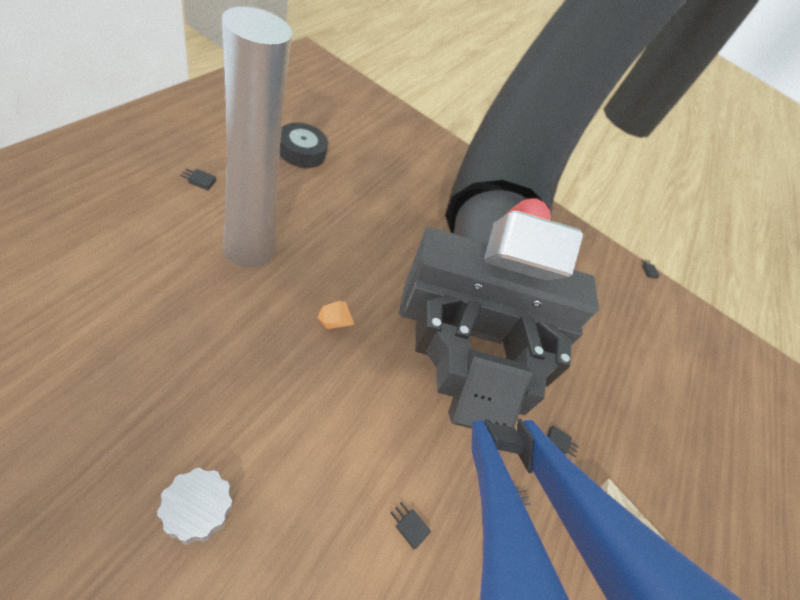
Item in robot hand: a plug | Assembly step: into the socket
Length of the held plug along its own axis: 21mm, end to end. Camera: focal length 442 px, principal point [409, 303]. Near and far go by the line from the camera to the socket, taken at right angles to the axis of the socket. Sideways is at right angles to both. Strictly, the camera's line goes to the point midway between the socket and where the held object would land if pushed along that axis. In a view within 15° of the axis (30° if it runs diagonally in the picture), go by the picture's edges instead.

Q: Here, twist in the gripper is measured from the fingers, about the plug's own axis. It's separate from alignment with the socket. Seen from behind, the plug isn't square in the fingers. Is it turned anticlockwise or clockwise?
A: clockwise
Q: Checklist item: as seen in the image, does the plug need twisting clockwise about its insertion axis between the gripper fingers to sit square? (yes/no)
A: No
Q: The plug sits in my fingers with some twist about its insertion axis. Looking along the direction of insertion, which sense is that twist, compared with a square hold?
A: Clockwise
